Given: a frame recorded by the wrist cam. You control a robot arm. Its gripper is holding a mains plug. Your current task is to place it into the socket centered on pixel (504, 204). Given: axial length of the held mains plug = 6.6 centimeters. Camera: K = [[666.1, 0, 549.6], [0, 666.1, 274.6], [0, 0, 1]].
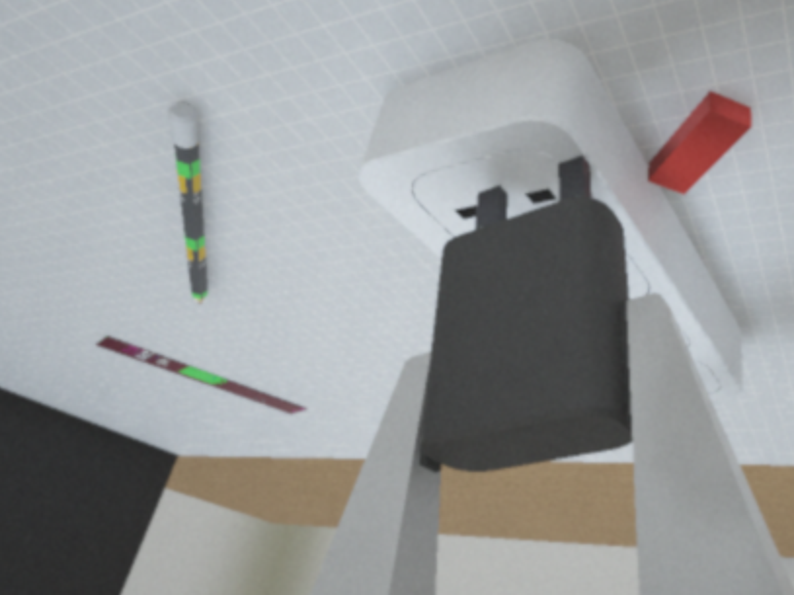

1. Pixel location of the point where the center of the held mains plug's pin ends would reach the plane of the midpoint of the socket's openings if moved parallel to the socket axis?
[533, 171]
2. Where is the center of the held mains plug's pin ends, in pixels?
[532, 177]
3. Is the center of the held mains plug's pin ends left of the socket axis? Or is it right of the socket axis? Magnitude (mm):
5.7 mm right
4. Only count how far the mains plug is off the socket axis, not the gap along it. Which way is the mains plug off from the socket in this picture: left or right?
right
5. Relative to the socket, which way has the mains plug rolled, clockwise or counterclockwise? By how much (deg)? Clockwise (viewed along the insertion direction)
0°
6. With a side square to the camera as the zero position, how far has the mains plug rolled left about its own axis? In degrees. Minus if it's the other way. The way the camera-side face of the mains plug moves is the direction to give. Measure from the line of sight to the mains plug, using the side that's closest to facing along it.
29
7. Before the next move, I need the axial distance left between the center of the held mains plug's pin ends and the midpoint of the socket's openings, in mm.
2.1
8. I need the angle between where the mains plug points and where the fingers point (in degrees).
0
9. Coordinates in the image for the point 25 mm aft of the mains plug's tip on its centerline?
[530, 263]
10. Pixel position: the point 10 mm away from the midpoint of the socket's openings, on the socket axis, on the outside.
[497, 236]
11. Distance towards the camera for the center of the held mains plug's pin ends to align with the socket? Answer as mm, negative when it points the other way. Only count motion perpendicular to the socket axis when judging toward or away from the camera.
-15.8
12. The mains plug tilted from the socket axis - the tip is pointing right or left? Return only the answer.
Left
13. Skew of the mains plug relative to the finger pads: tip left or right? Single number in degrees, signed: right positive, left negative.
0
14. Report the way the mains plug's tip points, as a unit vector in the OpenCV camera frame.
[0.00, -0.83, 0.56]
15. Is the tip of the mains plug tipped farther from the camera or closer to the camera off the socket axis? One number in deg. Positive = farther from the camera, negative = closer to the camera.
5
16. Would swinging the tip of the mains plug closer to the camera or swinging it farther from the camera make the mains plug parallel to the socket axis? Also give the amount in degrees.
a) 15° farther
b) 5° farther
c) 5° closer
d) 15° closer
c
